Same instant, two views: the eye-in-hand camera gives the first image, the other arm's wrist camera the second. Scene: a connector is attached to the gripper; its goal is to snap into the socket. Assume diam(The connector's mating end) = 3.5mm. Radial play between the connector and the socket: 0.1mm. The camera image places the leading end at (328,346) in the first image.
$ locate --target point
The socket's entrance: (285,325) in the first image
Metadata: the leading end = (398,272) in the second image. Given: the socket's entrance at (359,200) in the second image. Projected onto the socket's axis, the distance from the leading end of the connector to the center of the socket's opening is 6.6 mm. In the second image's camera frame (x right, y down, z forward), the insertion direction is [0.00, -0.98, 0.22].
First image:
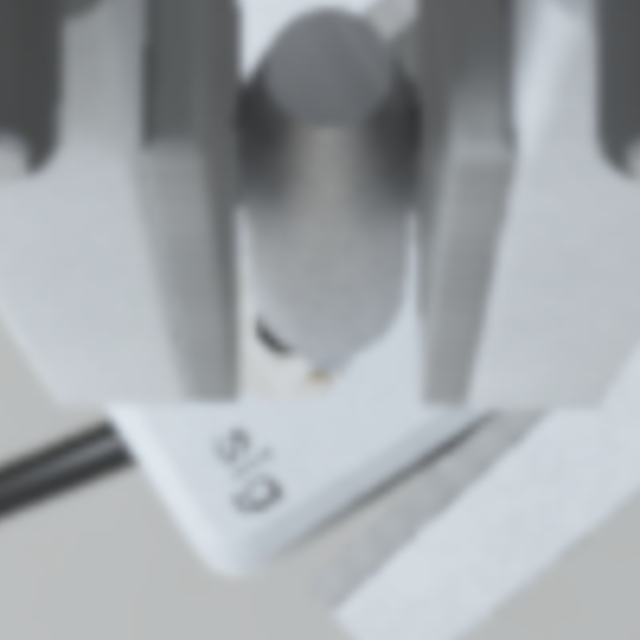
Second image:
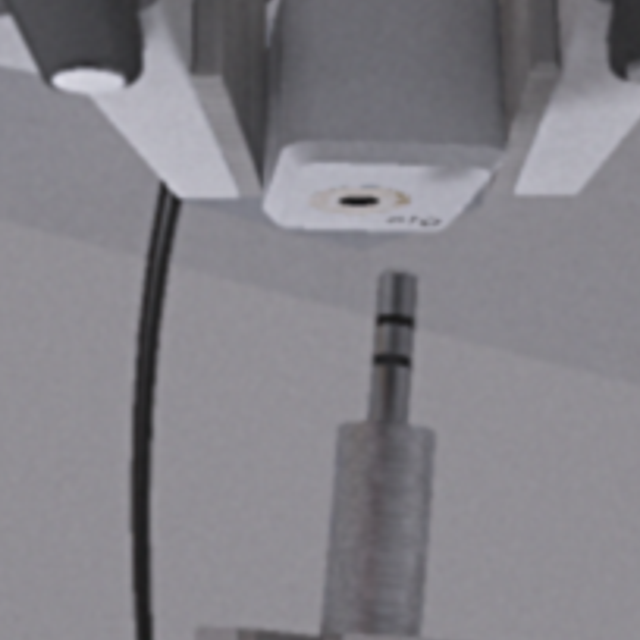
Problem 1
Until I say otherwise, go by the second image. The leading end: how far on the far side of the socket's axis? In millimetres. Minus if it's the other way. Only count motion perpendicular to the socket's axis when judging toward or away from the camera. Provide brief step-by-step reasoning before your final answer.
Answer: Leading end at (398,272), socket at (359,200)
Gap along the axis ≈ 6.6 mm
Pushed straight in, it lands at (397,198)
Its miss has a component of 1.3 px to the near side
Scale that way ≈ 2.97 px/mm
Offset = 1.3 / 2.97 = 0.4 mm
So: -0.4
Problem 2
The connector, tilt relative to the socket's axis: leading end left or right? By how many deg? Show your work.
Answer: Leading end at (398,272)
30 mm back along its center line: (372,619)
If it were straight, that would be at (402,620)
The difference has a component of 30.7 px left
At about 11.99 px/mm, that's 30.7 / 11.99 = 2.6 mm
Its tail end leans asin(2.6 / 30) = 5° that way, so its leading end points right
So: 5° right
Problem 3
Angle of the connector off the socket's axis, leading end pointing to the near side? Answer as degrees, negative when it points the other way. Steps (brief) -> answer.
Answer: If it were straight, the connector would be seen about 78° from end-on
It's seen about 73° from end-on
Its tail end leans 78 - 73 = 5° to the near side, so its leading end points to the far side
So: -5
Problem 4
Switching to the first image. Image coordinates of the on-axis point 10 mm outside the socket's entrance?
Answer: (283,300)
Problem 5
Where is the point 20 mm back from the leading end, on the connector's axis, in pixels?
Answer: (328,251)
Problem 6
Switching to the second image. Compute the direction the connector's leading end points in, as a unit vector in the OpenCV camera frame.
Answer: [0.09, -0.95, 0.28]
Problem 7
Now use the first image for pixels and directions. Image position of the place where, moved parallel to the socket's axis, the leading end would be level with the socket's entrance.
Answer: (328,360)
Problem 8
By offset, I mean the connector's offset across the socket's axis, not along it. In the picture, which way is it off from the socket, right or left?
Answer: right
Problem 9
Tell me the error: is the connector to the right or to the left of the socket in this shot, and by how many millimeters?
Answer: To the right, 2.6 millimeters
